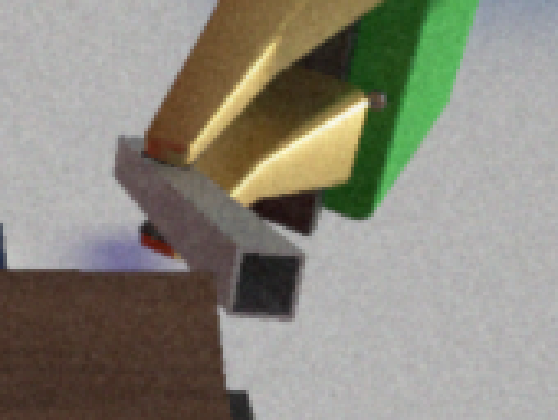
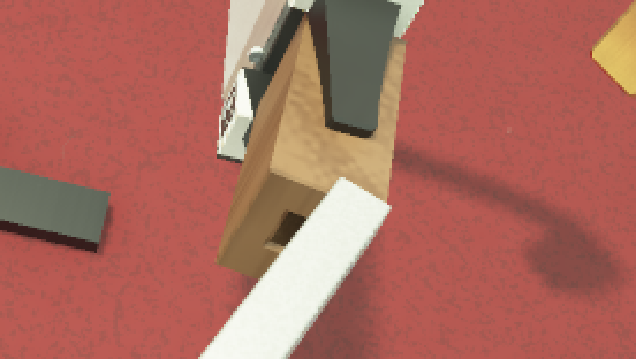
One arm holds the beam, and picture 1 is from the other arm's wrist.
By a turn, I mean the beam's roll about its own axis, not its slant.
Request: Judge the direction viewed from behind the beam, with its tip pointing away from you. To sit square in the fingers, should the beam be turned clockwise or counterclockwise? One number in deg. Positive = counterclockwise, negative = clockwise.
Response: -11
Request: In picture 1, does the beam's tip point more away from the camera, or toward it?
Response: toward
